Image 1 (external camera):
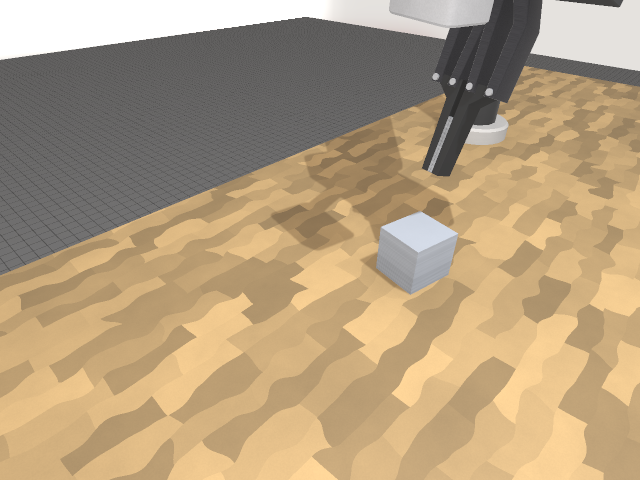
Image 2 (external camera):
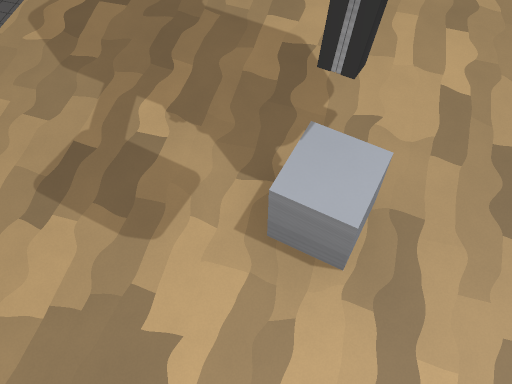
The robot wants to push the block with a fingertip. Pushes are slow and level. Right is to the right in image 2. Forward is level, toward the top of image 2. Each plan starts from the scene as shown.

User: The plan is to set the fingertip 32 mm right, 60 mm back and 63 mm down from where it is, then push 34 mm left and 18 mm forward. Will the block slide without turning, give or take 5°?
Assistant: No.

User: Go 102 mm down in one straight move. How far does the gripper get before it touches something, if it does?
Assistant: About 38 mm

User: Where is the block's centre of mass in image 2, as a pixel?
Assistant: (327, 196)

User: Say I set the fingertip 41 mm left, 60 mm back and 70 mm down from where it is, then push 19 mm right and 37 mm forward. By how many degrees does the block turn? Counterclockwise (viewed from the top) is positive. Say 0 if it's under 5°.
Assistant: -37

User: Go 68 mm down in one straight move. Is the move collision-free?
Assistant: No

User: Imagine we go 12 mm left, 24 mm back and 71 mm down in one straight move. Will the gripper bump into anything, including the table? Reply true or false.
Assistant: true

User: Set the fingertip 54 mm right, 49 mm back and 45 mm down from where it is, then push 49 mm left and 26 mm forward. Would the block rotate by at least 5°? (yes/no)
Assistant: no

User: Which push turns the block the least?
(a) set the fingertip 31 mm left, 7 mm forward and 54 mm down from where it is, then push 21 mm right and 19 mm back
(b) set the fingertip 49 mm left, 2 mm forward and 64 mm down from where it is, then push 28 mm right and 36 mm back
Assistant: (a)

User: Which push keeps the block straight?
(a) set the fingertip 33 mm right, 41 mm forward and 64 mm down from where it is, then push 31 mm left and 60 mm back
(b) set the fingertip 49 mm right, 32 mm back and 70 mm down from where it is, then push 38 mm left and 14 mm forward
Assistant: (a)

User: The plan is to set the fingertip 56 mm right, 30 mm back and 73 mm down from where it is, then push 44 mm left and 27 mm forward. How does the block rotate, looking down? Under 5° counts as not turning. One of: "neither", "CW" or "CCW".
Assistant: CCW
